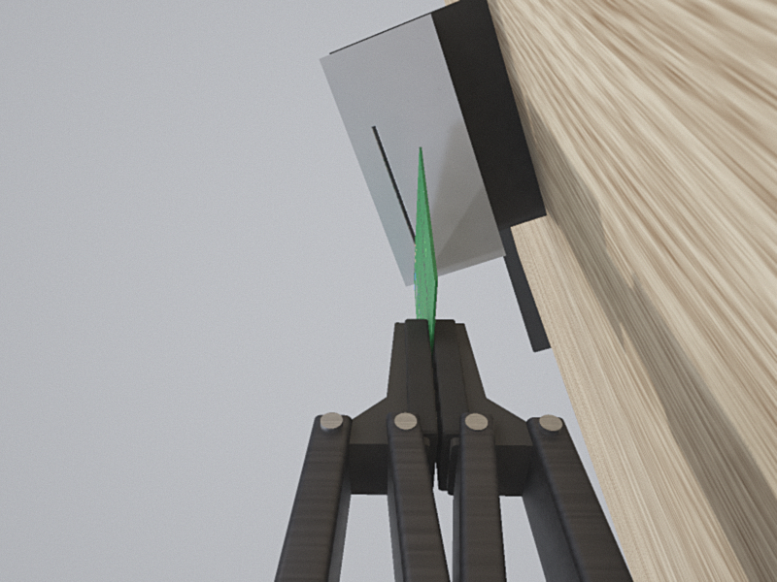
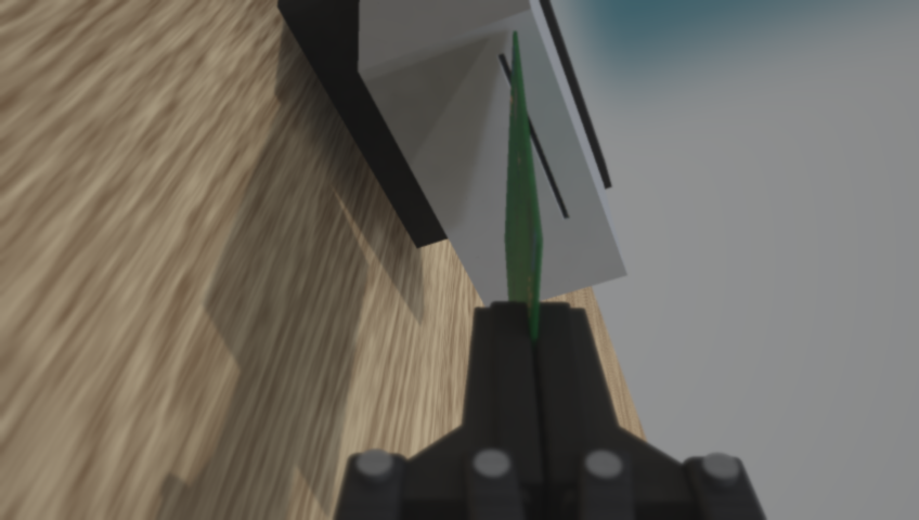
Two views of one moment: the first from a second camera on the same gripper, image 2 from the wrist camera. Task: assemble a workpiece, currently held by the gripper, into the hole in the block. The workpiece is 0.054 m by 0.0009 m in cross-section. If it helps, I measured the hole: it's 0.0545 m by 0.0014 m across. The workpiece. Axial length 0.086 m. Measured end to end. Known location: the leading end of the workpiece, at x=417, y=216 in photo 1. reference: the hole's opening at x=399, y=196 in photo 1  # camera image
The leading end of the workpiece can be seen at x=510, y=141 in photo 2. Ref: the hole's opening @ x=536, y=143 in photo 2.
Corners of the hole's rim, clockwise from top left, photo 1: x=372, y=129, x=376, y=128, x=423, y=257, x=420, y=258
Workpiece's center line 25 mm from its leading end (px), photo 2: x=514, y=194
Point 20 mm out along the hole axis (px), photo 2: x=546, y=197
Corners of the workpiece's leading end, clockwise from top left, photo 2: x=512, y=36, x=516, y=36, x=508, y=234, x=504, y=234
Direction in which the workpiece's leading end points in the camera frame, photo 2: [0.01, -0.55, 0.83]
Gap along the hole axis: 7 mm
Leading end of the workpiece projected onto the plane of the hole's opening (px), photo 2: x=507, y=124
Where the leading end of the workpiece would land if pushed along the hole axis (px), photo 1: x=417, y=212
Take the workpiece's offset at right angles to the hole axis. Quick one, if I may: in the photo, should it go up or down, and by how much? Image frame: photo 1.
Up, 6 mm
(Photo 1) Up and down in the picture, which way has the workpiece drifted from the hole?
Down
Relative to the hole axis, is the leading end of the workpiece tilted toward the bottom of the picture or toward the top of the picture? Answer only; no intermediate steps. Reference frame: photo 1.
Up
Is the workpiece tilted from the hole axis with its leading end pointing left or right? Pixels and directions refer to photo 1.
Left
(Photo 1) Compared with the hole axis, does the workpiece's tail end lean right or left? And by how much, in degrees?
4° right
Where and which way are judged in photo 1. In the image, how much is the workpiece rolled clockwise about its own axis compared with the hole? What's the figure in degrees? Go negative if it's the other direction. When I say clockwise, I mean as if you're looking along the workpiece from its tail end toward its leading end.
21
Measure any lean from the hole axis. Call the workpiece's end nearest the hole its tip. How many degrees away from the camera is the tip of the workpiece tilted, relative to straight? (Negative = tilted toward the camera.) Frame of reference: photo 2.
12°
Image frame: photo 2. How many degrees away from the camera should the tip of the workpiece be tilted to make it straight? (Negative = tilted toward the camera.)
-12°
